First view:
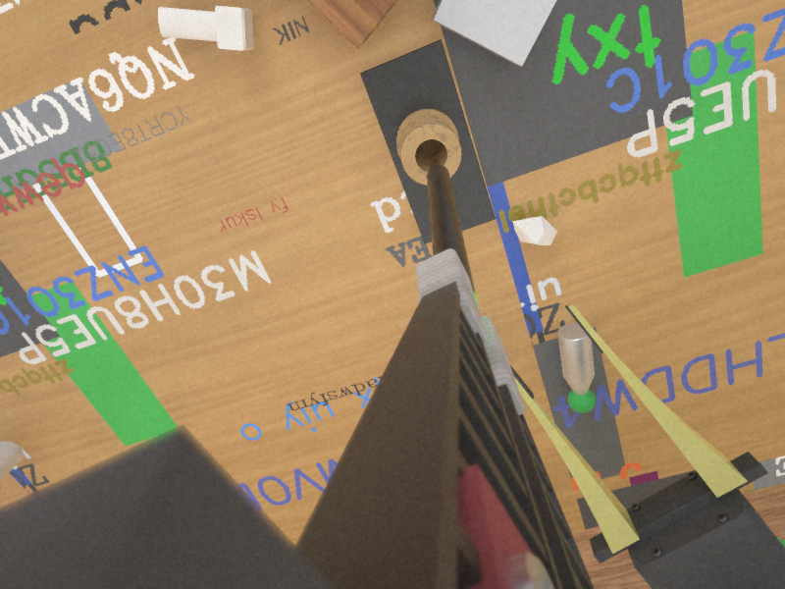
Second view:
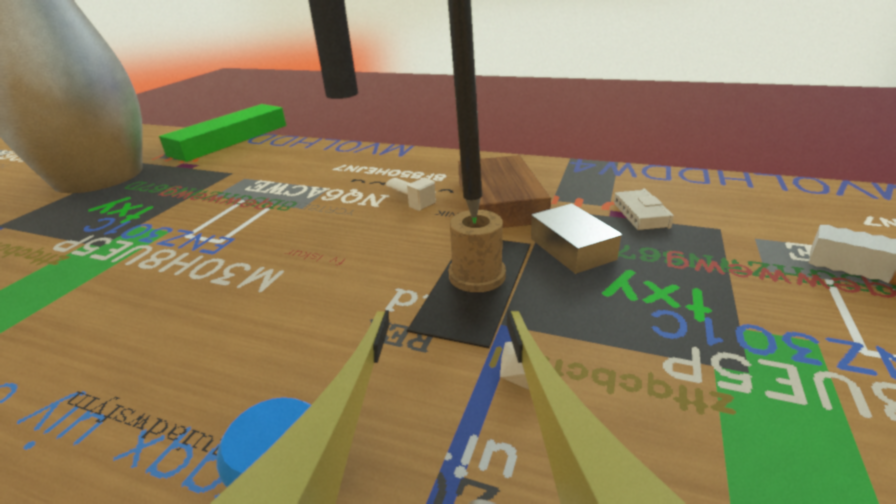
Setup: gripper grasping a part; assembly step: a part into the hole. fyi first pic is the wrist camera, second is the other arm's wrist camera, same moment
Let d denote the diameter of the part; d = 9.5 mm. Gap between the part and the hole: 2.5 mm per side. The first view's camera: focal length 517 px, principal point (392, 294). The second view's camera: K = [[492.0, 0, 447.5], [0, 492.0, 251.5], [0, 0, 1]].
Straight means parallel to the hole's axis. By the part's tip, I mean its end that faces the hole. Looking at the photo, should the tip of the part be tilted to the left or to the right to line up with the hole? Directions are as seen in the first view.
To the left.

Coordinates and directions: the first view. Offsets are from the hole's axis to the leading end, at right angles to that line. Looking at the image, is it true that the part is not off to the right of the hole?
No

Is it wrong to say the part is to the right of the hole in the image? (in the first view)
No

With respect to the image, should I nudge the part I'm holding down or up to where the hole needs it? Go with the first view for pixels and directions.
up

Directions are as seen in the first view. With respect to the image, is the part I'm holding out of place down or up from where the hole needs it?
down
